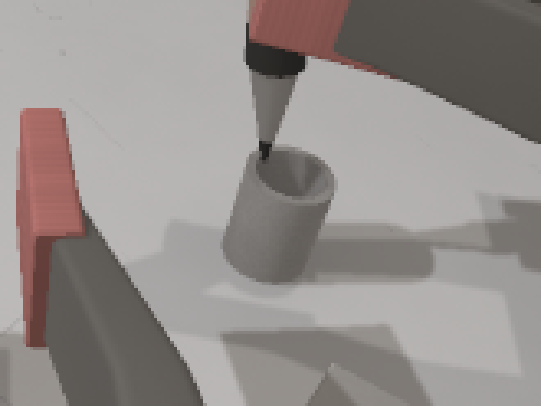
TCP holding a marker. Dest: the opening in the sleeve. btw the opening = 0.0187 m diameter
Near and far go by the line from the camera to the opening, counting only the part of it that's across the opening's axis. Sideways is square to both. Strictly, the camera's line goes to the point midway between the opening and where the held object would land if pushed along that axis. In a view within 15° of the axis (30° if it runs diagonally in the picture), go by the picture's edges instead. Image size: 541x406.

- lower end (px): [263, 160]
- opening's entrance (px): [291, 173]
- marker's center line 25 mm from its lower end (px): [273, 73]
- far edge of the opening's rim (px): [297, 153]
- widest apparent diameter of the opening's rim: 74 px
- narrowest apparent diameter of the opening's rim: 43 px
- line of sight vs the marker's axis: 53 deg
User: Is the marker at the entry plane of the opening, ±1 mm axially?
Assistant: yes
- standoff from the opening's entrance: 0.3 mm
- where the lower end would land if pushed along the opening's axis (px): [263, 161]
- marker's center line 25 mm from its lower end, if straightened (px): [289, 74]
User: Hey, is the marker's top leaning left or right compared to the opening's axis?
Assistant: left
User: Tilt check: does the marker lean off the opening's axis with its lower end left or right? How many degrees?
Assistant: right, 8 deg
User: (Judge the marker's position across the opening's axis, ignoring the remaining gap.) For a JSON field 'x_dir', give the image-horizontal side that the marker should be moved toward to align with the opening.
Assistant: right
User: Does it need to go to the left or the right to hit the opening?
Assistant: right
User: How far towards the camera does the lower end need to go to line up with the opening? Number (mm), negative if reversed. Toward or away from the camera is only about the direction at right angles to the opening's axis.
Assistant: 1.4
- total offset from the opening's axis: 7.8 mm
